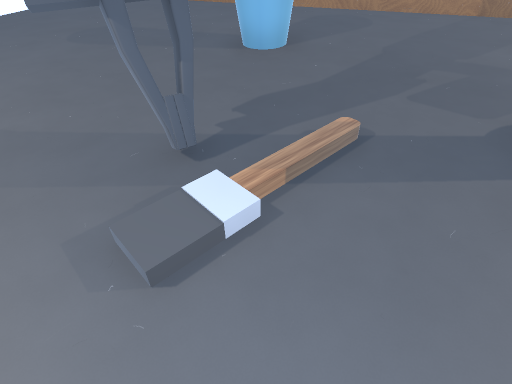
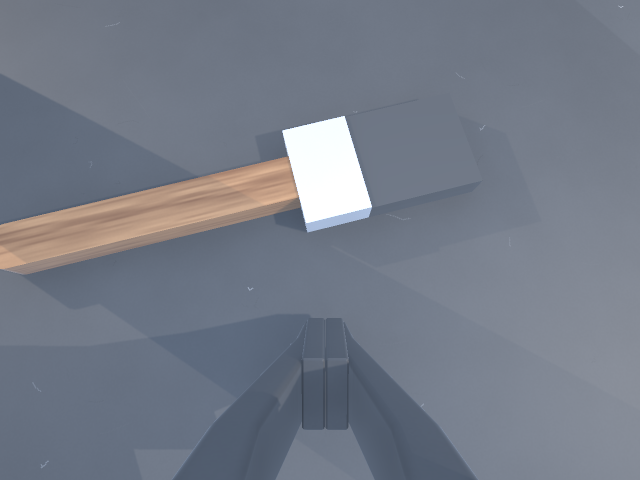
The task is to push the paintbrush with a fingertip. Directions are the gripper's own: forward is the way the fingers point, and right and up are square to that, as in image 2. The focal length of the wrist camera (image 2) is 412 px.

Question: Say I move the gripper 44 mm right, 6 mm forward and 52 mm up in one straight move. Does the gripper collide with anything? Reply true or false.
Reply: false

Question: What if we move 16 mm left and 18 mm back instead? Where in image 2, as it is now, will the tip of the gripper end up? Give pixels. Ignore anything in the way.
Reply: (276, 366)

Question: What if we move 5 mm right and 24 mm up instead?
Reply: (339, 280)
